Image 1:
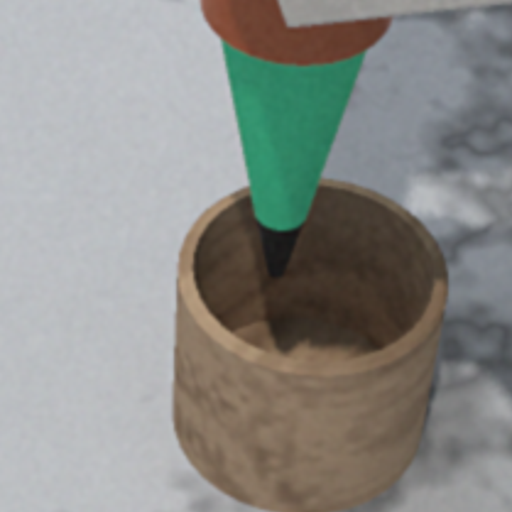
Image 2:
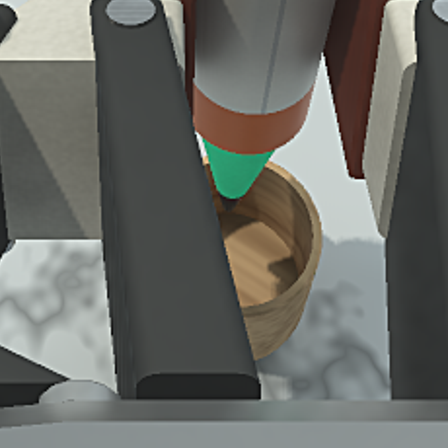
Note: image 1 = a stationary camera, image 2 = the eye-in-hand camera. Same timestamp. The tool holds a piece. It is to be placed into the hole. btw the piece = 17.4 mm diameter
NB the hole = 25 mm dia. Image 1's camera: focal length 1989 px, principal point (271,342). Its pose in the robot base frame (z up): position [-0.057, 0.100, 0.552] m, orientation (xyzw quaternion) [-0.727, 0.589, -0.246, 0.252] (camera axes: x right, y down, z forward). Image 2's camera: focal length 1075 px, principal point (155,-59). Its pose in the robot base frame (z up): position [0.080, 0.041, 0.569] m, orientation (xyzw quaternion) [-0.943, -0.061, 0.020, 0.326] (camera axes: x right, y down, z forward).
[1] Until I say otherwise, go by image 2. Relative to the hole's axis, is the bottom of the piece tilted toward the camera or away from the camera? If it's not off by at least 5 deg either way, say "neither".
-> neither
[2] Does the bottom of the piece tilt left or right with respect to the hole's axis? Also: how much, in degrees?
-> left, 1 deg
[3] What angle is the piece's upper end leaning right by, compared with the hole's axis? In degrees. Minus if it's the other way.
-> 1
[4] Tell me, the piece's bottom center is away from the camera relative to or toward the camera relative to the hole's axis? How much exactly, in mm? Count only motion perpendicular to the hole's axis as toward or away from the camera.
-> away, 4 mm
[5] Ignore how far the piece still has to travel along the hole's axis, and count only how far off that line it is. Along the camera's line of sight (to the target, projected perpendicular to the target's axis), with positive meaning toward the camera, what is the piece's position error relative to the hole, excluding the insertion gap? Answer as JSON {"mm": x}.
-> {"mm": -4}
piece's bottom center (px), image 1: (276,272)
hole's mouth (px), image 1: (313,269)
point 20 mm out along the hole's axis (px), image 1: (329,125)
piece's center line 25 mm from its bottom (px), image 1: (290,86)
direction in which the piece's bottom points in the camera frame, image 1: [-0.05, 0.67, 0.74]
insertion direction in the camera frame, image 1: [-0.06, 0.66, 0.75]
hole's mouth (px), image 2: (235,229)
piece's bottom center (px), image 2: (228,206)
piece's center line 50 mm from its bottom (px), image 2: (254,36)
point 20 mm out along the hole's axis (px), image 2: (244,174)
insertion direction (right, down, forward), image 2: [0.00, 0.62, 0.79]
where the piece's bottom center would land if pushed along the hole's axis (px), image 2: (228,207)
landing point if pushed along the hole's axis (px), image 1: (276,273)
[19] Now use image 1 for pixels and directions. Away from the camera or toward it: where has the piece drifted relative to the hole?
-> Toward it
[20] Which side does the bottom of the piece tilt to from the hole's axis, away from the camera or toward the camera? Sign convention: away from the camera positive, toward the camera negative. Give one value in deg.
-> -1
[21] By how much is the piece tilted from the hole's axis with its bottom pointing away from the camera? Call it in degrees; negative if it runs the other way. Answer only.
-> -1
